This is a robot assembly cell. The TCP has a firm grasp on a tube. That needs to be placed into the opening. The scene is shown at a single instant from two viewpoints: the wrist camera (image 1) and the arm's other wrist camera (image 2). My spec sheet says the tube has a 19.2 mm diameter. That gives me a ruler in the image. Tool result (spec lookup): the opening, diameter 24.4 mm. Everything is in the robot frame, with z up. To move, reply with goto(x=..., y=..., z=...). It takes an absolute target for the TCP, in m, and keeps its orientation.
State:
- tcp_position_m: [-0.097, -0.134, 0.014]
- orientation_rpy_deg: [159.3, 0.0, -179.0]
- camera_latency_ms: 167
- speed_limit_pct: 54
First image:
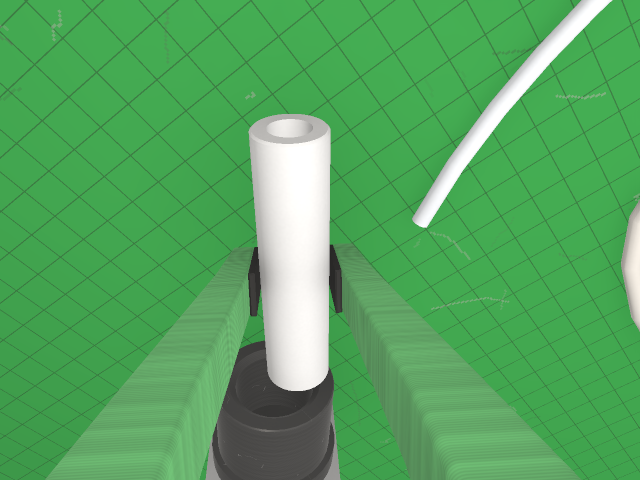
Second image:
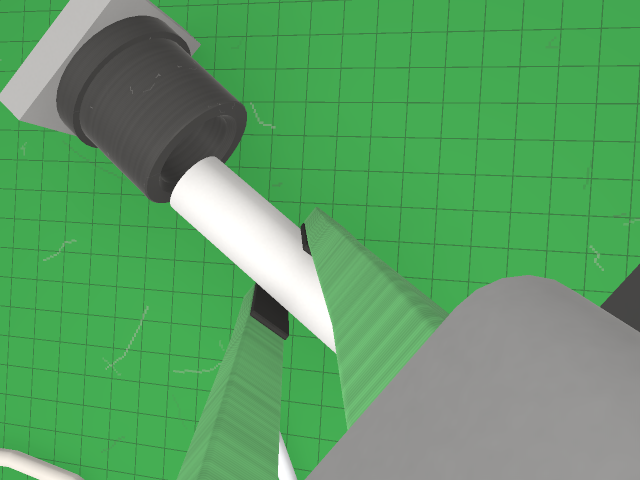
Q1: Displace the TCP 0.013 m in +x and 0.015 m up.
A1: goto(x=-0.084, y=-0.134, z=0.029)
